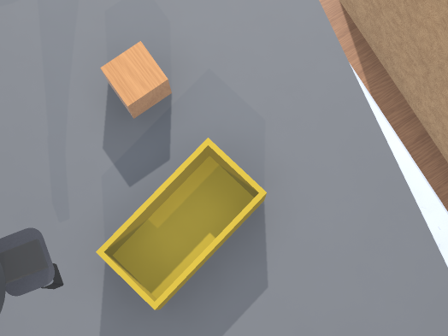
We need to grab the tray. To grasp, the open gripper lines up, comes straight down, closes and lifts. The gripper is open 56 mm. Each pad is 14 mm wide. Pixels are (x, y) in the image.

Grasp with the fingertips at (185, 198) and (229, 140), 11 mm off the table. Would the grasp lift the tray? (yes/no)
yes
